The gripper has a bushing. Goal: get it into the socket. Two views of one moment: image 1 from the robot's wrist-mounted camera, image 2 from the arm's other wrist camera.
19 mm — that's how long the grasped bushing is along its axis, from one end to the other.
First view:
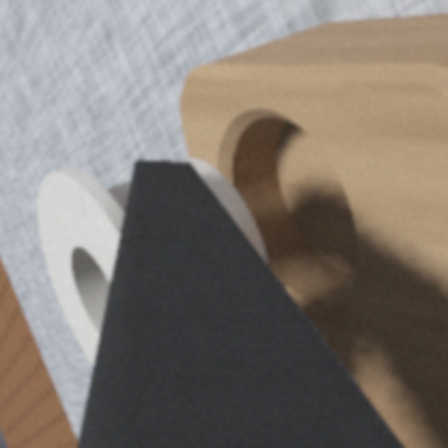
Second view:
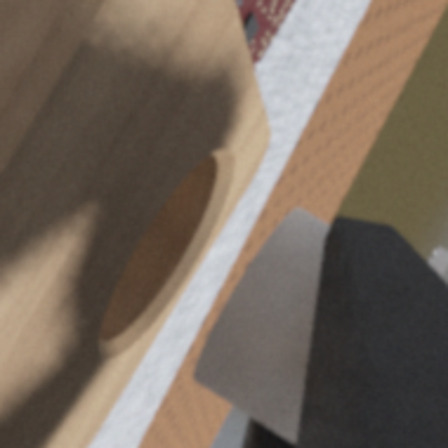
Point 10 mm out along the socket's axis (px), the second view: (236, 296)
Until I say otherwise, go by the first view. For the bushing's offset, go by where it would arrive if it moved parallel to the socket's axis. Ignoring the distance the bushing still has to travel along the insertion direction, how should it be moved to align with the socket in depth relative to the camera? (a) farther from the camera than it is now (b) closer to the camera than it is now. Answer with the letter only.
b
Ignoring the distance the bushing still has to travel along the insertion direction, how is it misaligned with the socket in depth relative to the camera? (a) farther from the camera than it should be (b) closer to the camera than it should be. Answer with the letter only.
a
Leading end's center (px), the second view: (248, 295)
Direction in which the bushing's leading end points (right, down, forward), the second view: [-0.85, -0.52, 0.10]
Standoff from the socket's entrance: 11 mm
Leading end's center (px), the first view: (213, 245)
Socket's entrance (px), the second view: (170, 256)
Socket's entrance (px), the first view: (280, 214)
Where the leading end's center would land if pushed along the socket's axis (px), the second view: (172, 249)
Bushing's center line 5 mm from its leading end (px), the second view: (281, 316)
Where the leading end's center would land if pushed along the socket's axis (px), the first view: (277, 217)
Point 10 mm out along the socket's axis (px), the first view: (223, 238)
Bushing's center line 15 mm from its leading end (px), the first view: (121, 284)
